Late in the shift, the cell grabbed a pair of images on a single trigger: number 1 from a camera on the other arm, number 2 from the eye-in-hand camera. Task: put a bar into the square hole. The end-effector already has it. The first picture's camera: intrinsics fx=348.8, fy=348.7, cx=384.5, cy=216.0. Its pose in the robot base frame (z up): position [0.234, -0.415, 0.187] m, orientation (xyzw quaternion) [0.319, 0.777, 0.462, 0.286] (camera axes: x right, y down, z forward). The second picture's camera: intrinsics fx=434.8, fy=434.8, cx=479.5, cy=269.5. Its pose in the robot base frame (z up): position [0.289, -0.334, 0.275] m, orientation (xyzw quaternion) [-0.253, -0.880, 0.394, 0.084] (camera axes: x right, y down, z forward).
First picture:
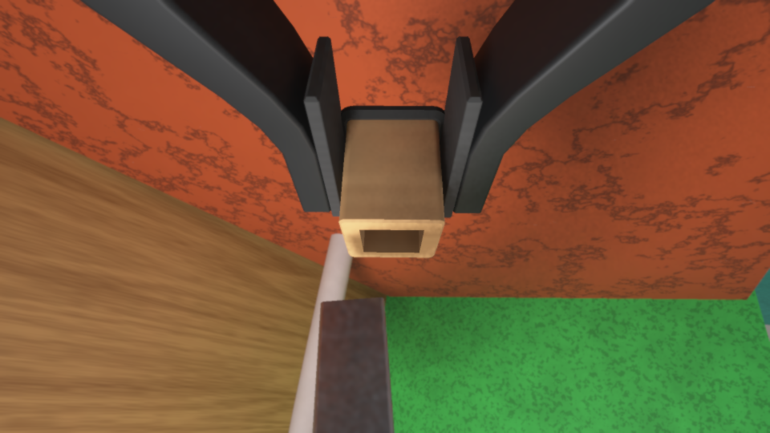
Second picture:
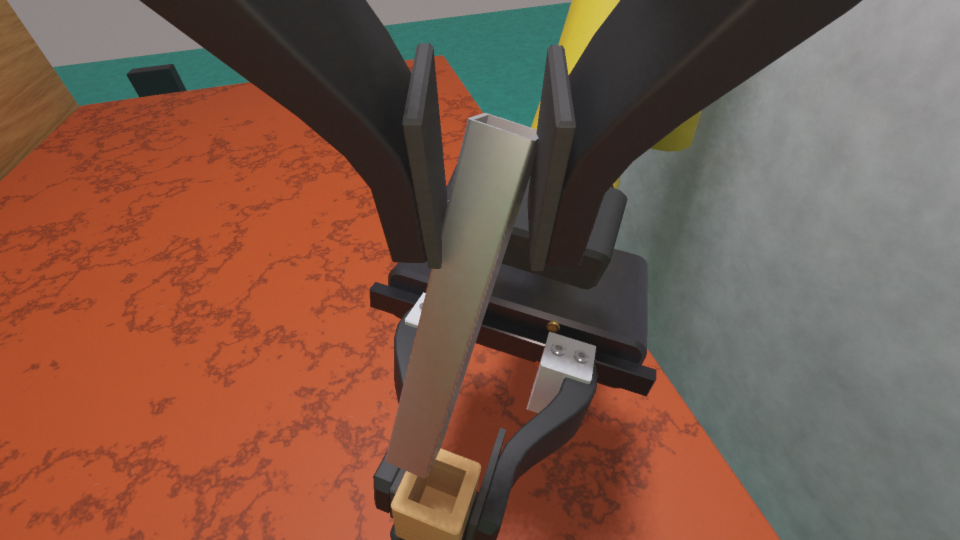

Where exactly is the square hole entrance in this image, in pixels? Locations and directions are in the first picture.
(391, 242)
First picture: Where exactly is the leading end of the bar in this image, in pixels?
(354, 314)
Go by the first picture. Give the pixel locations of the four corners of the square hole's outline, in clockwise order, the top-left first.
(359, 229), (424, 230), (419, 252), (363, 252)
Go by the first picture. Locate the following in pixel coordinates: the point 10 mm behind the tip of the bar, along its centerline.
(355, 377)
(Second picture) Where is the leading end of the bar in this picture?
(414, 452)
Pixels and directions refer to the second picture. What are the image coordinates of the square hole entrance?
(437, 484)
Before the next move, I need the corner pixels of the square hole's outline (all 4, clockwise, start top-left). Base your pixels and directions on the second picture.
(426, 455), (466, 471), (450, 516), (407, 498)
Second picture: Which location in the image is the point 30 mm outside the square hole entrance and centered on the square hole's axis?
(440, 426)
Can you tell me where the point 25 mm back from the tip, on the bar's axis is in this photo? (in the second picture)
(437, 370)
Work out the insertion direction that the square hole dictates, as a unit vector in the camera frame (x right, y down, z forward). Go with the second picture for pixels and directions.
[-0.08, 0.72, 0.69]
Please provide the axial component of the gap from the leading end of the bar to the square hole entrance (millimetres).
13.0
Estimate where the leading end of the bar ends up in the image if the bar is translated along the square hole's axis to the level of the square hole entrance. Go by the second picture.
(415, 475)
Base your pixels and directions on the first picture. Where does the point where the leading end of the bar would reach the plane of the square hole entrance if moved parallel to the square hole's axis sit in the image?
(358, 241)
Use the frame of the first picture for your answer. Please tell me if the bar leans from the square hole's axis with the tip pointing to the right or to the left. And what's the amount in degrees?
4 degrees left
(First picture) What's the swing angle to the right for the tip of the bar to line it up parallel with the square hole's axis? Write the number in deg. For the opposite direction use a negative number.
+4
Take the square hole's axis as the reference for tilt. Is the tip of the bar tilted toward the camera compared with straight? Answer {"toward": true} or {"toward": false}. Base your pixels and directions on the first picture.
{"toward": false}
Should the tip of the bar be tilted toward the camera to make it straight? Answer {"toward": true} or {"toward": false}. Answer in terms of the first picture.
{"toward": true}
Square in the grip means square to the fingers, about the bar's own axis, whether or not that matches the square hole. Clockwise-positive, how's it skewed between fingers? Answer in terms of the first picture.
+15°
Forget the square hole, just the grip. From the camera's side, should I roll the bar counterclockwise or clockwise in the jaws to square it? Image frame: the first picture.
counterclockwise
